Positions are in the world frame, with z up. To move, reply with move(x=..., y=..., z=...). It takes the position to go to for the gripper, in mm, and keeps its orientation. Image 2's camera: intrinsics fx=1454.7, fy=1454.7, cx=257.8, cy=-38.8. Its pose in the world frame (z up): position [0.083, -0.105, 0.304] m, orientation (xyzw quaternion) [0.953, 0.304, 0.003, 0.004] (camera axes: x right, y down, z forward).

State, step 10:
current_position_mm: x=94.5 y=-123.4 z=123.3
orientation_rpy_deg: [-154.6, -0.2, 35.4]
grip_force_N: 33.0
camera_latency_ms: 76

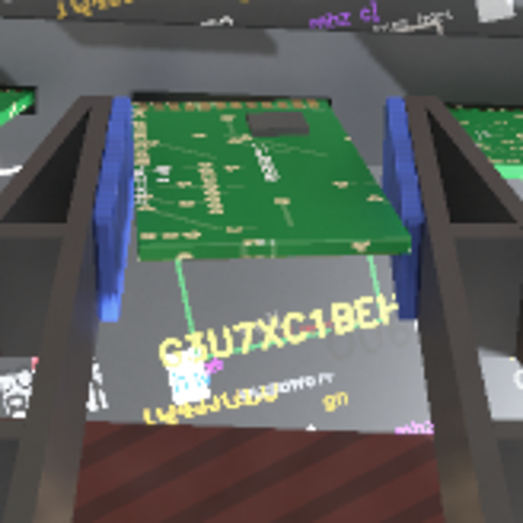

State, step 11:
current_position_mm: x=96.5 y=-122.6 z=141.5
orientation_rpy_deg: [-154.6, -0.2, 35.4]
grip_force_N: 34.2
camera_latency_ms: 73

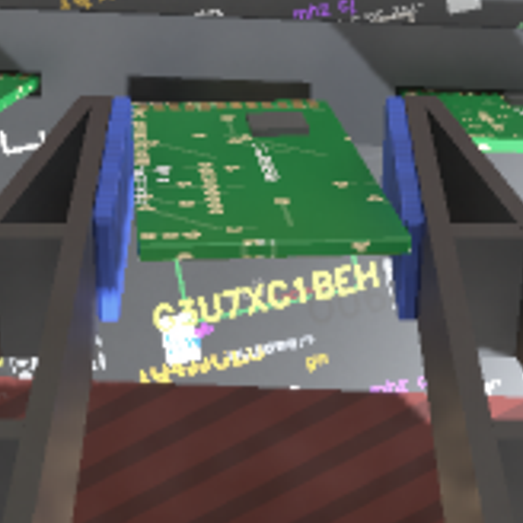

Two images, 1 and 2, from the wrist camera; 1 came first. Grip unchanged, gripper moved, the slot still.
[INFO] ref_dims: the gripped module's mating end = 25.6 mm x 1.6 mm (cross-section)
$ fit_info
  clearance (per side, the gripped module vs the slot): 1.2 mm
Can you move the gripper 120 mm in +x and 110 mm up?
move(x=216.5, y=-122.6, z=251.5)

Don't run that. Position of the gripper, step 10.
x=94.5 y=-123.4 z=123.3
